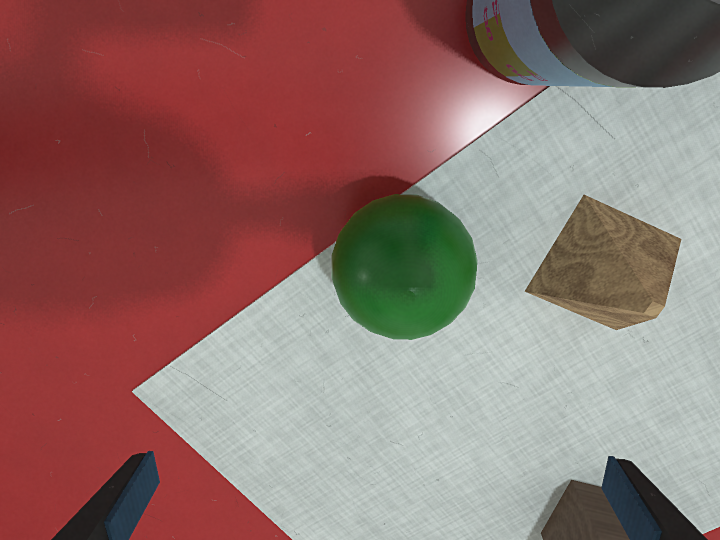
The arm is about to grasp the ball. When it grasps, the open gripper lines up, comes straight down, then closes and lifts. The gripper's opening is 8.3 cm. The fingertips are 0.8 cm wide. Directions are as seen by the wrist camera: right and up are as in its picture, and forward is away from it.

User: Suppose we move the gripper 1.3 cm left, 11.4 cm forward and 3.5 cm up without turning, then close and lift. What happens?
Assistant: A finger hits the ball on the way in.

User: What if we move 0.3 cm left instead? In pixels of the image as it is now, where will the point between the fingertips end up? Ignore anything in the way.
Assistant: (361, 468)

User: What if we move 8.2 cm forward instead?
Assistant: (368, 373)

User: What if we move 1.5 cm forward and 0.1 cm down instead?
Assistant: (374, 446)

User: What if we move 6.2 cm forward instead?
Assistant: (370, 387)

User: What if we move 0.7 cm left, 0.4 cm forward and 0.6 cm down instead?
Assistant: (341, 492)

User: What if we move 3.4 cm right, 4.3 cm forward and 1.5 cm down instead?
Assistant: (495, 459)
